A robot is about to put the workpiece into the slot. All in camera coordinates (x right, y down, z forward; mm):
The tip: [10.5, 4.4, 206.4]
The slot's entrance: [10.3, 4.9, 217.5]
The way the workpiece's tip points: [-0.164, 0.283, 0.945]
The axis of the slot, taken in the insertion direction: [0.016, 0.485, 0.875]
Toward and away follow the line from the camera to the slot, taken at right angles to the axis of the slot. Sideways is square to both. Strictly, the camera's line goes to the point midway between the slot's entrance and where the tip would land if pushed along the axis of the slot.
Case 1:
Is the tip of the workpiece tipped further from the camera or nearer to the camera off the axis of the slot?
further
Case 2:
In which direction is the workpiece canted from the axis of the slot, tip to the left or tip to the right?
left
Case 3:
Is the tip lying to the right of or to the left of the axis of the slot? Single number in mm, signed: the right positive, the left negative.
+0.8
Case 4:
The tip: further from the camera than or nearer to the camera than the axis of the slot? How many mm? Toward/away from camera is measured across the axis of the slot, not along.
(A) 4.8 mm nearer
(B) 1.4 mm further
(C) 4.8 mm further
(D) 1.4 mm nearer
A
